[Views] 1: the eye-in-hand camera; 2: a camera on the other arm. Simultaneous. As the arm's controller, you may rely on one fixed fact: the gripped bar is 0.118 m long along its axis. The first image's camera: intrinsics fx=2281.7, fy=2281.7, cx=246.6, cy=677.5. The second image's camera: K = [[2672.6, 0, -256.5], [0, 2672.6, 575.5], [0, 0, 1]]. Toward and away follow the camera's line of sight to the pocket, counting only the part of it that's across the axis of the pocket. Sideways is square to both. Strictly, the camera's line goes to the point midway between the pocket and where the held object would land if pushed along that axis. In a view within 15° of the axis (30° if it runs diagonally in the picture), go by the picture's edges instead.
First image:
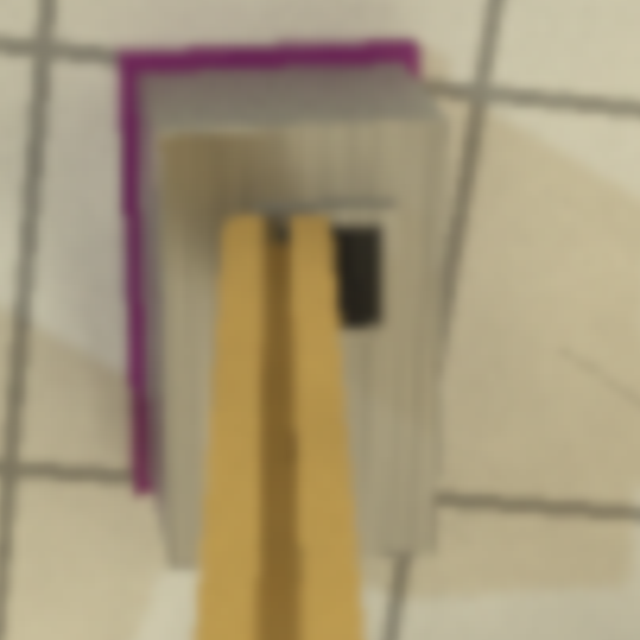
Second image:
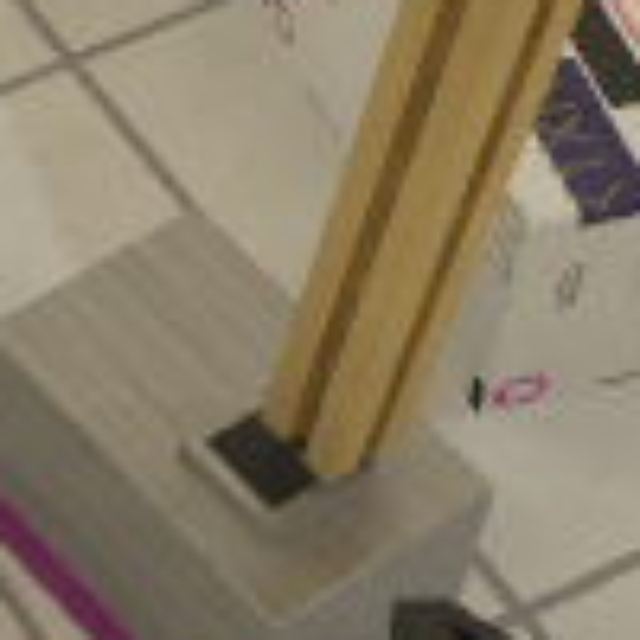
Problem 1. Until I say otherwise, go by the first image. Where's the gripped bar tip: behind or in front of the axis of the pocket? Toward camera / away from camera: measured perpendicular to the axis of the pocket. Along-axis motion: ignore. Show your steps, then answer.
The first image: tip at [277, 267], pocket at [330, 278]
The second image: tip at [330, 430], pocket at [277, 451]
Let g be the gap along the axis, d the offset away from the first image's camera, and s the offset to the right in the first image
s ≈ -4.3 mm
In the first image it looks -3.3 mm out along the axis: 0.33 g + 0.94 d + 0.03 s = -3.3
In the second image it looks 3.0 mm out along the axis: 0.61 g + 0.22 d - 0.76 s = 3.0
Solving: g = 0.9 mm, d = -3.7 mm
Answer: in front

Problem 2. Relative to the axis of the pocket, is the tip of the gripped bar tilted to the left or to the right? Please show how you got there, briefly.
Tip at [277, 267]
50 mm back along its center line: [278, 450]
If it were straight, that would be at [358, 456]
The difference has a component of 69.8 px to the left
At about 13.03 px/mm, that's 69.8 / 13.03 = 5.4 mm
Its rear end leans asin(5.4 / 50) = 6° that way, so its tip points to the right
Answer: right

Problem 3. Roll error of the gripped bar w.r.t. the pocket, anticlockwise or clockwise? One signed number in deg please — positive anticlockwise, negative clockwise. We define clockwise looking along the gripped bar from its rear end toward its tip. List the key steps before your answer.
Across its tip, its midline runs from [225, 268] to [328, 267]
Matched to the pocket, that would run from [225, 268] to [328, 267]
So it's rolled about 0°
Answer: 0

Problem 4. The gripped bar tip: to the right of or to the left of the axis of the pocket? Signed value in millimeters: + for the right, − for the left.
-4.3

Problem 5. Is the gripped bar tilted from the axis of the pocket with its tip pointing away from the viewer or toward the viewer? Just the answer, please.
away

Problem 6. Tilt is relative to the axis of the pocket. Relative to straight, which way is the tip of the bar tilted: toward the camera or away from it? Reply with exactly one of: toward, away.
away
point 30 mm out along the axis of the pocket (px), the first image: [382, 382]
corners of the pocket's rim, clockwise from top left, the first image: [277, 228], [384, 224], [382, 327], [278, 332]
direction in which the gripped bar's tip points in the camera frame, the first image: [0.01, -0.44, 0.90]
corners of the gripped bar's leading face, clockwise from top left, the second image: [259, 417], [334, 378], [402, 443], [327, 485]
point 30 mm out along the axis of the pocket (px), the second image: [319, 250]
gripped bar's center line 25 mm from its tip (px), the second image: [397, 252]
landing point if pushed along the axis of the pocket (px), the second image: [329, 435]
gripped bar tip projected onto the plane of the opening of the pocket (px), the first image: [276, 265]
